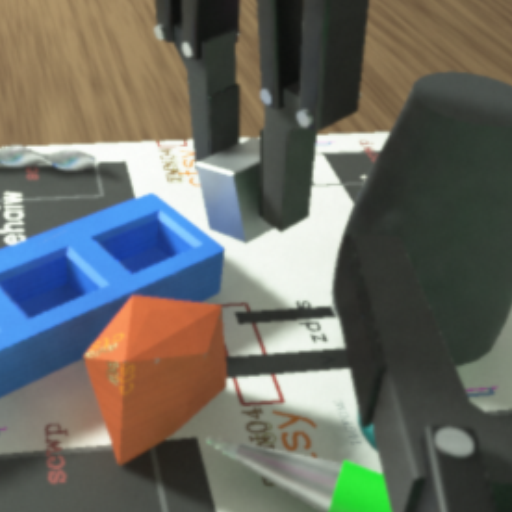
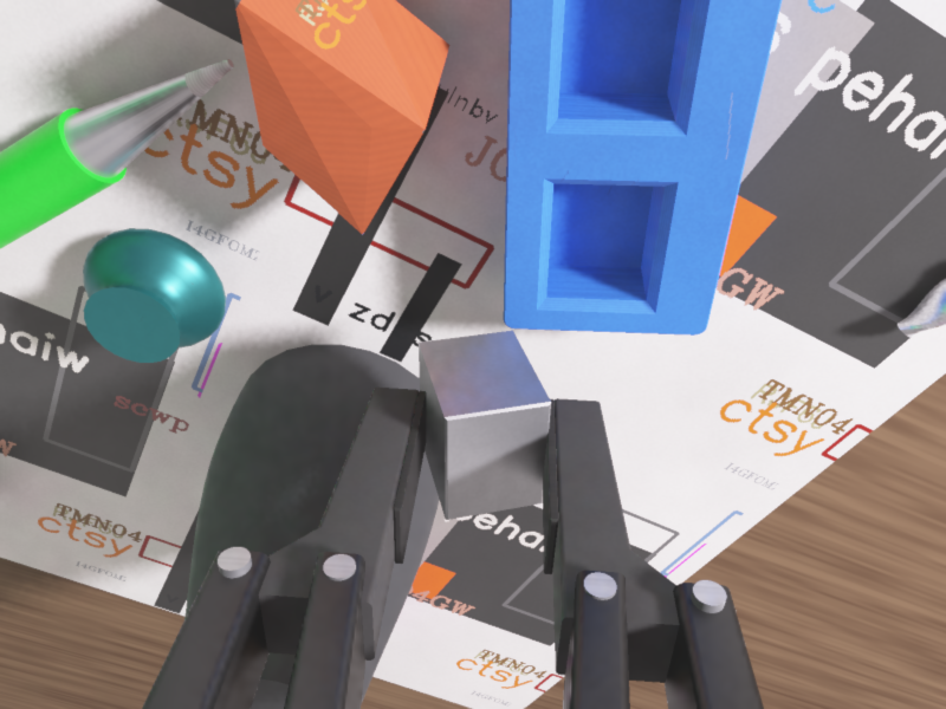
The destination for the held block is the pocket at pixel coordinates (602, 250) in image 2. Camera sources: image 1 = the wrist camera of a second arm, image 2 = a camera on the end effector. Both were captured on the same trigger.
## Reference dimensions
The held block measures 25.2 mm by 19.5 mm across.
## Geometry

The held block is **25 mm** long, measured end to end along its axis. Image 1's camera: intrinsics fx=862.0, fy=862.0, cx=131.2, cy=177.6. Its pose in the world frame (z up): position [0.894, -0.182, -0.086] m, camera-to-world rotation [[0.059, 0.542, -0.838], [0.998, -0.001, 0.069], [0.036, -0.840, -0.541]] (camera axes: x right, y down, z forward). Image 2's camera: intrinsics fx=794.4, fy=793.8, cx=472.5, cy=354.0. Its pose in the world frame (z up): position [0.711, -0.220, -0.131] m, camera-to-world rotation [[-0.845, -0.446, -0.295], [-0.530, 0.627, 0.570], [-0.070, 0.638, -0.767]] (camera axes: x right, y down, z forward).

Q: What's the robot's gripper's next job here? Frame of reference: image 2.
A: Tilt the held block's tail end 18° left and 5° farther from the camera, pivoting on its leading end. Shift the held block 27.6 mm right and 24.5 mm closer to the camera. Then push it straight in.

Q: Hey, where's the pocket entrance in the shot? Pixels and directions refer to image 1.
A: [146, 240]

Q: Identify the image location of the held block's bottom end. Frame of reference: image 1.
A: [255, 222]

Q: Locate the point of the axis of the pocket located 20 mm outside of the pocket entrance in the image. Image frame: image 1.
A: [149, 193]

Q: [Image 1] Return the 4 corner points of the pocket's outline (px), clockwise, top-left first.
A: [97, 238], [158, 214], [194, 243], [133, 269]

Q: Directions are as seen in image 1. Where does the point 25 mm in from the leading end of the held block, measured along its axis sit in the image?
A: [243, 154]

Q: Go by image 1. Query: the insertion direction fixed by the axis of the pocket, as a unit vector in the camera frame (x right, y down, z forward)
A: [-0.04, 0.84, 0.54]

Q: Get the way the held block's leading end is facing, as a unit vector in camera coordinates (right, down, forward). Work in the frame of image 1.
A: [0.22, 0.91, 0.35]

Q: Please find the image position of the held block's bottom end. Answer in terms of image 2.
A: [465, 385]

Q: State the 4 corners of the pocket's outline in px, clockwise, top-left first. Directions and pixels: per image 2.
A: [553, 188], [666, 191], [647, 306], [546, 302]

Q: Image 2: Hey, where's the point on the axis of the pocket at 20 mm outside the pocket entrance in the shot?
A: [609, 309]

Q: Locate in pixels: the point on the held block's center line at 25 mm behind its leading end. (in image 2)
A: [497, 464]

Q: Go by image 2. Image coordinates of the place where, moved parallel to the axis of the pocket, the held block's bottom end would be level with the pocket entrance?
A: [470, 342]

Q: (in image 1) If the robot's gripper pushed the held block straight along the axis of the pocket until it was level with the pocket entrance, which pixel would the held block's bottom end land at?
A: [251, 255]

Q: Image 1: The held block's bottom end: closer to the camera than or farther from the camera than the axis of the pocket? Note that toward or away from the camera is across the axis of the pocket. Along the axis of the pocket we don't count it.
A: closer

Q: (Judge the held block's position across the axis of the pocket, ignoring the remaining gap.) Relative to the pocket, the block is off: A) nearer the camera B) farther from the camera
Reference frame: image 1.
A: A
